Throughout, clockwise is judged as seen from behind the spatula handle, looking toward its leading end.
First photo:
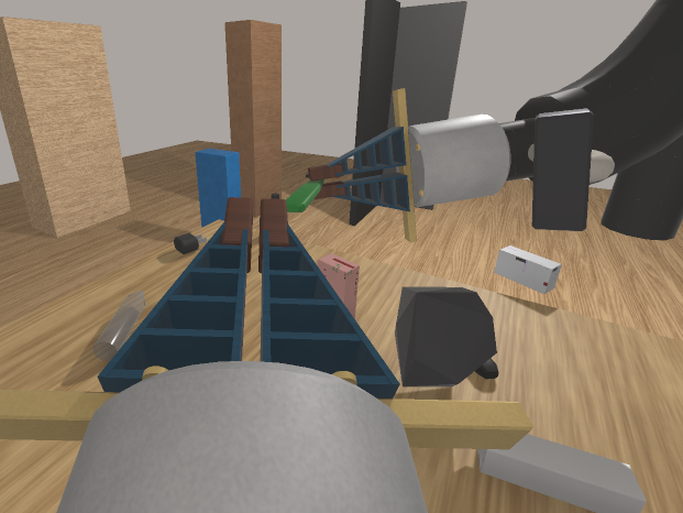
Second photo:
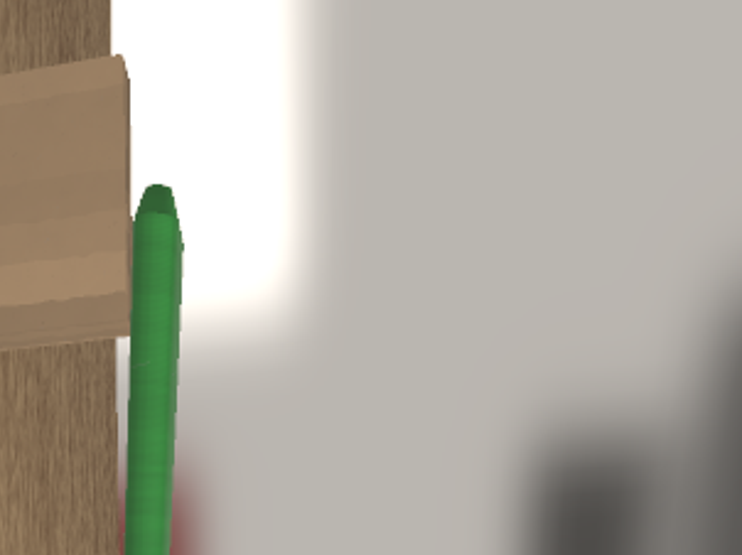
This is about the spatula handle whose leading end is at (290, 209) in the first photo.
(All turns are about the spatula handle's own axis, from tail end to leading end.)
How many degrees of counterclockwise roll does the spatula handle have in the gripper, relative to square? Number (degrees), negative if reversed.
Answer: 6.6
